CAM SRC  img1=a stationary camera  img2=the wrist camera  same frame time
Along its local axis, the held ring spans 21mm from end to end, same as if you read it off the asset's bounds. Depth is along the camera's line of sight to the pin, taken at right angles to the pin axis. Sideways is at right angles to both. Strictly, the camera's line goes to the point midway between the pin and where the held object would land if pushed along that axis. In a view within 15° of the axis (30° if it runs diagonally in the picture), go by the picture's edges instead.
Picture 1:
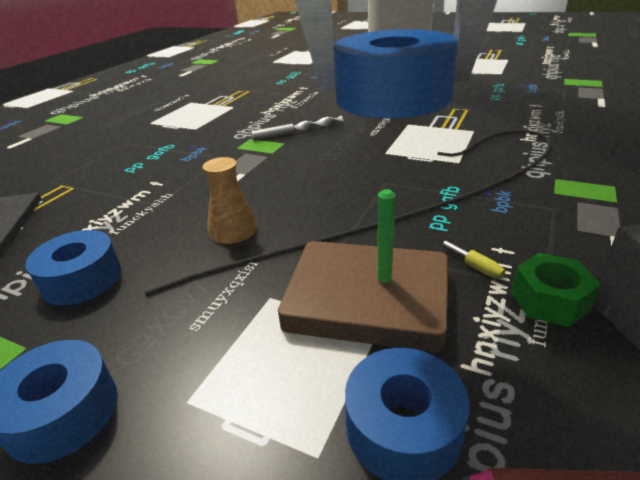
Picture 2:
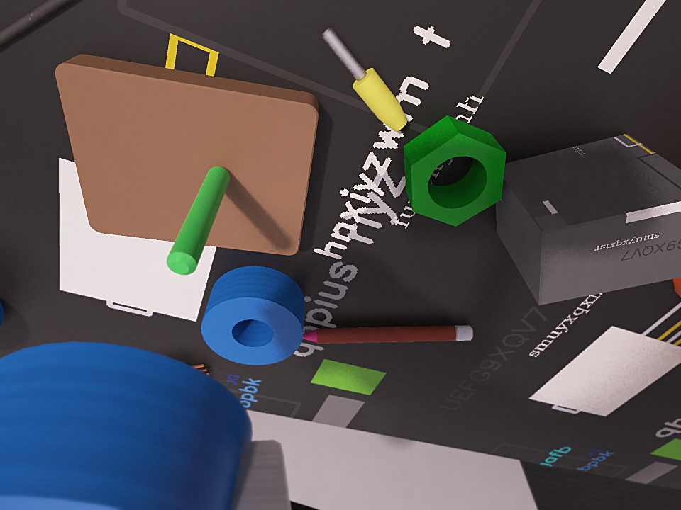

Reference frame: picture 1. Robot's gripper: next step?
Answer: It's lined up and straight, so push it straight on.
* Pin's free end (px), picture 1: (386, 191)
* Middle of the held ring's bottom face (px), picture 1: (393, 98)
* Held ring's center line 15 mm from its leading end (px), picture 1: (394, 58)
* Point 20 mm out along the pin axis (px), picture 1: (387, 150)
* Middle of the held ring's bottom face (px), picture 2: (124, 424)
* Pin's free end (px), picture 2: (179, 268)
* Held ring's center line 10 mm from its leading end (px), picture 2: (99, 483)
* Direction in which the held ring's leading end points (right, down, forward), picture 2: [-0.03, -0.62, 0.79]
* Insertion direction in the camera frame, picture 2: [-0.03, -0.61, 0.79]
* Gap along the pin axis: 42.0 mm
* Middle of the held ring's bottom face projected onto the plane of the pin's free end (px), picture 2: (186, 270)
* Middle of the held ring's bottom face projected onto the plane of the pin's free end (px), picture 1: (390, 192)
